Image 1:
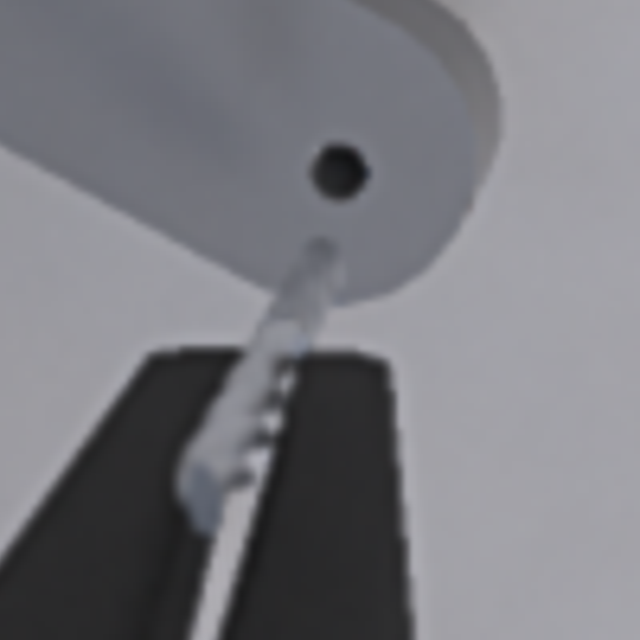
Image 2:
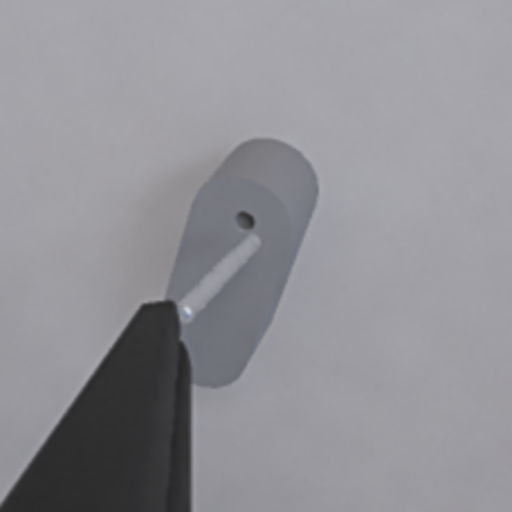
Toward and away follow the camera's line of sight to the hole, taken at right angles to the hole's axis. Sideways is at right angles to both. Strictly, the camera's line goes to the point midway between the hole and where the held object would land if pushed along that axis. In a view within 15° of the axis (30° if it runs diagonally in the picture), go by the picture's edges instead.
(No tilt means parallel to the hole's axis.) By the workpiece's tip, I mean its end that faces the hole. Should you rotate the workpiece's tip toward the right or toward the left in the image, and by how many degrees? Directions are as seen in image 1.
Toward the right, 4°
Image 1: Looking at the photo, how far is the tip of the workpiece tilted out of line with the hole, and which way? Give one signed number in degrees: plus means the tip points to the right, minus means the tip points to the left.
-4°
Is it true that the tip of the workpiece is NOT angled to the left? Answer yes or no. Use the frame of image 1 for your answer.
no
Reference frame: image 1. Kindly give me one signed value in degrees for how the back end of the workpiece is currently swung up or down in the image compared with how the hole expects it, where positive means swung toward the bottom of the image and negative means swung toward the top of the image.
-3°
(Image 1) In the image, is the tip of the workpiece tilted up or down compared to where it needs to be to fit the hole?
down
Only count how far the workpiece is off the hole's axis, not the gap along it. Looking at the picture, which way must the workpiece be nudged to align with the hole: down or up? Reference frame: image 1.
Up
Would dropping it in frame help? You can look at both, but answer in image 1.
No
